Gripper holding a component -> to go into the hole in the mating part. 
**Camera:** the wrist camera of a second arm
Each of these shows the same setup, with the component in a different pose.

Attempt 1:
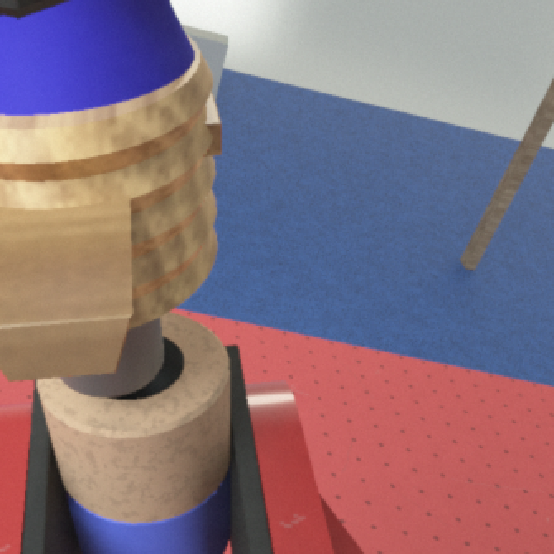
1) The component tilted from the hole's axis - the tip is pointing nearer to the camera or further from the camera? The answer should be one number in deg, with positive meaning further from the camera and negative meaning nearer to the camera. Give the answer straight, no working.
-1

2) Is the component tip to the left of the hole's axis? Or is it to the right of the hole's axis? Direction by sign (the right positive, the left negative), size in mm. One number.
-1.8
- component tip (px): (110, 362)
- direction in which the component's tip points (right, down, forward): [0.06, 0.72, 0.69]

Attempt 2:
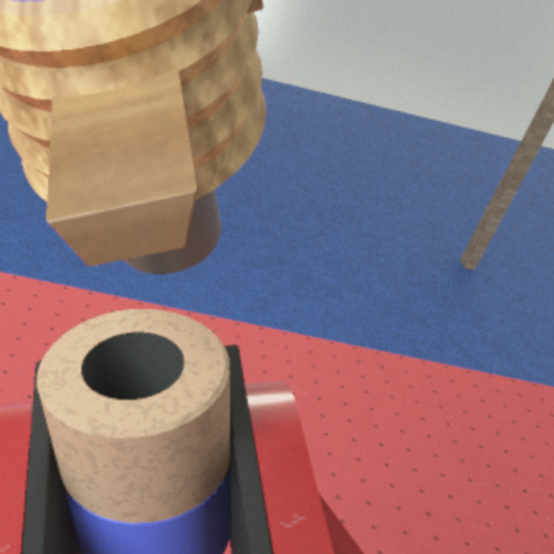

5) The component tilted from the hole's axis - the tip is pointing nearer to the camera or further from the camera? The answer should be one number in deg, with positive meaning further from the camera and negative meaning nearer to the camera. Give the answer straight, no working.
8

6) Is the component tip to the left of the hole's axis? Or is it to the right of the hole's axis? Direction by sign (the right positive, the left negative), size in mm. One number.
4.2
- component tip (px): (169, 239)
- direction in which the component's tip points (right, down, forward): [0.19, 0.58, 0.79]

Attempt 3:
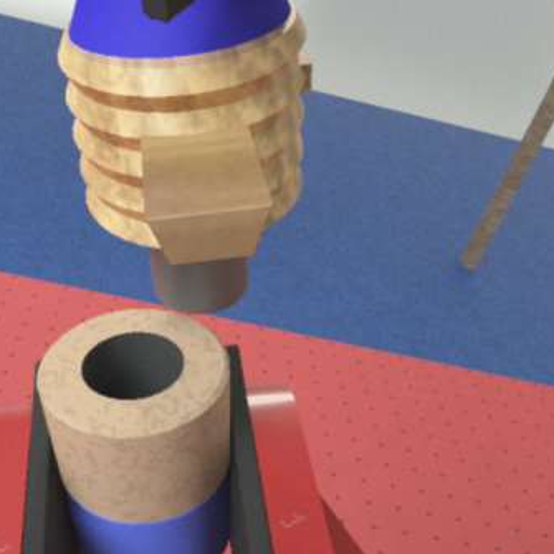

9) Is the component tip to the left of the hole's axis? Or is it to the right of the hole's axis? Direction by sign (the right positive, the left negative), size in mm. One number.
6.8
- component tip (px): (201, 287)
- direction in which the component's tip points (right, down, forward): [0.10, 0.70, 0.70]

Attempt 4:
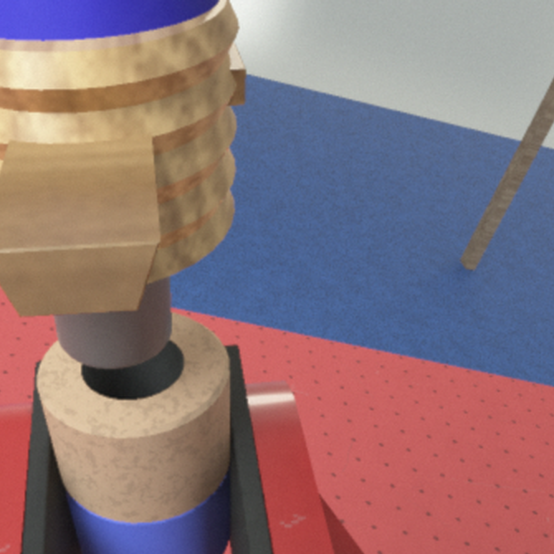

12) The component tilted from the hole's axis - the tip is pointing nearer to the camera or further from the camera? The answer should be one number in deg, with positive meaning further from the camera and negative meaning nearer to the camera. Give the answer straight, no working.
-2

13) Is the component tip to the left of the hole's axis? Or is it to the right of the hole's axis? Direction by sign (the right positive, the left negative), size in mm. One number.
-1.0
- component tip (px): (115, 334)
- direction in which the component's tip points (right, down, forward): [0.03, 0.74, 0.68]

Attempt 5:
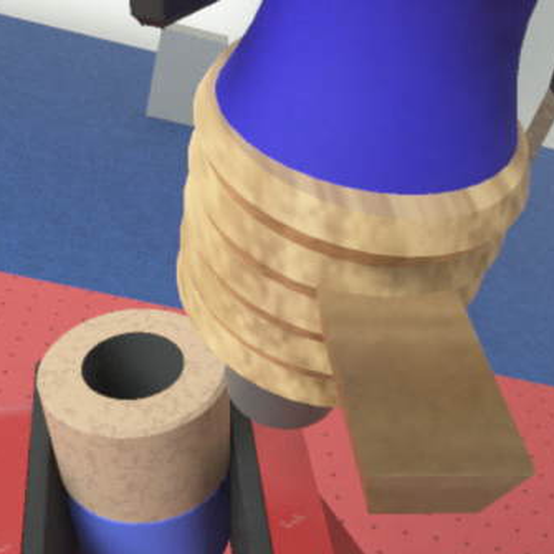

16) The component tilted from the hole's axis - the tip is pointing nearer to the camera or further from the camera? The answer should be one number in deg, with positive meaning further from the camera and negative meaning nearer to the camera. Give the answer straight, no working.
7

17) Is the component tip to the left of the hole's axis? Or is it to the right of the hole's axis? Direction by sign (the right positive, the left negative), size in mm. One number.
11.9
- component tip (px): (280, 386)
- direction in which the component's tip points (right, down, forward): [-0.08, 0.61, 0.79]
